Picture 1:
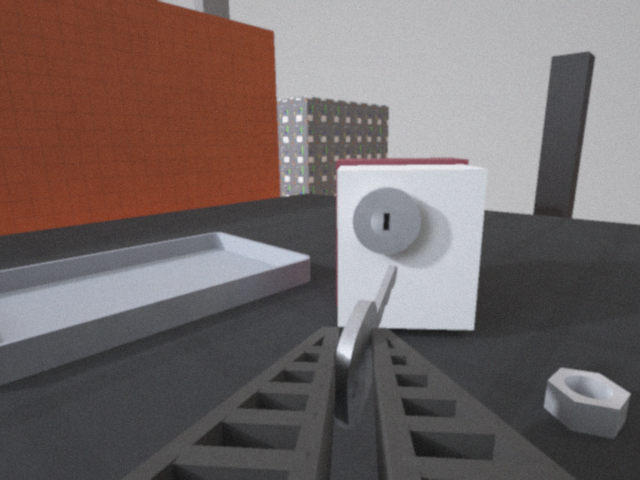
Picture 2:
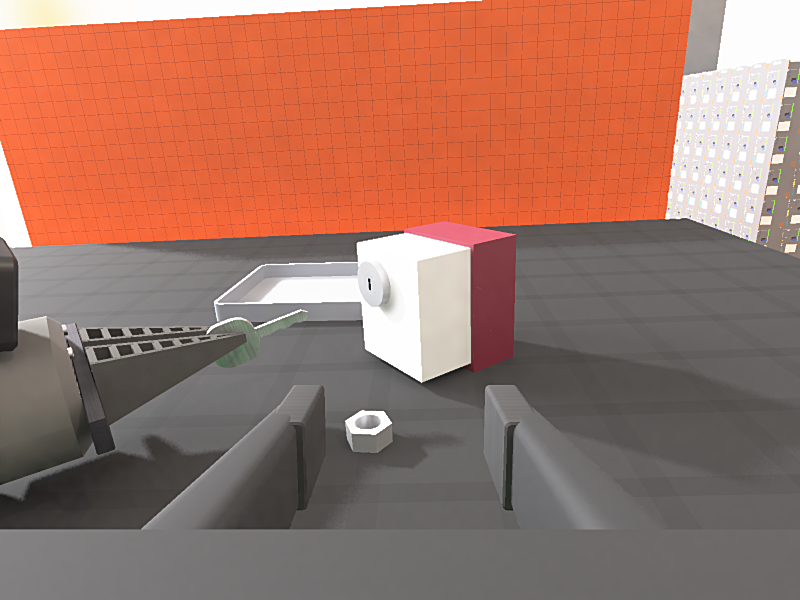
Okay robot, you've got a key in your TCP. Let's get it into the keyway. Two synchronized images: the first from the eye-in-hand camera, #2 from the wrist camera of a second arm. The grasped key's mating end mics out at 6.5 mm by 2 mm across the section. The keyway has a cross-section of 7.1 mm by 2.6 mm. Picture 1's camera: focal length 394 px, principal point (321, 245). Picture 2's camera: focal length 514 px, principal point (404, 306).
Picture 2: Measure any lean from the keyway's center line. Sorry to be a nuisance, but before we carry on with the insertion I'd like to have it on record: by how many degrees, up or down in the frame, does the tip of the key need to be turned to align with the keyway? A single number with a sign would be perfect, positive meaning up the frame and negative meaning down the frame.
-7°

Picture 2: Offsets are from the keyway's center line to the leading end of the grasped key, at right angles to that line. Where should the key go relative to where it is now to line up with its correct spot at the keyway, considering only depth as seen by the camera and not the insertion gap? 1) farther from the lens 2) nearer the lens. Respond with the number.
2

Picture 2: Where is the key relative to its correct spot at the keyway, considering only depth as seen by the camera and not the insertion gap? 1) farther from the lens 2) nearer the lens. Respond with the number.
1

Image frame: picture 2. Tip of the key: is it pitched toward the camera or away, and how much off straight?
Toward, 20°

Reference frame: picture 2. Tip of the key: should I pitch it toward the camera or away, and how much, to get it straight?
Away, 20°

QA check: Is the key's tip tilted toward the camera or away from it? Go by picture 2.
The tip is tilted 20° toward the camera.

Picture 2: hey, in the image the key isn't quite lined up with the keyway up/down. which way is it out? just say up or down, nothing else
down

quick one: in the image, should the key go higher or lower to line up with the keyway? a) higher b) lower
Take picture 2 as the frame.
a
